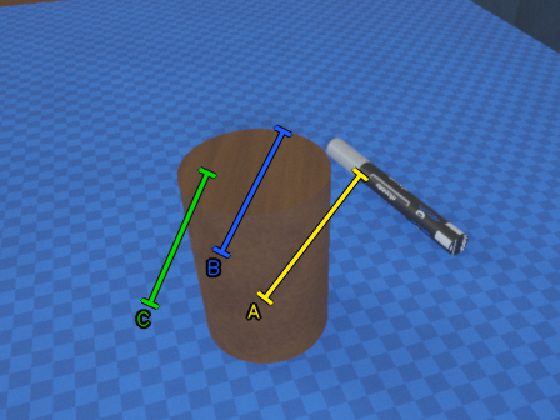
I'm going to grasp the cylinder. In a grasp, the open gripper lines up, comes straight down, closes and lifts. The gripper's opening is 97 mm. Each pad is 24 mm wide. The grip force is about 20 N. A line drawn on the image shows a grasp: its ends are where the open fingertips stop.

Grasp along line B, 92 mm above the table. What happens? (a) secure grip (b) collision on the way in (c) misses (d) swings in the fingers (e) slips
a
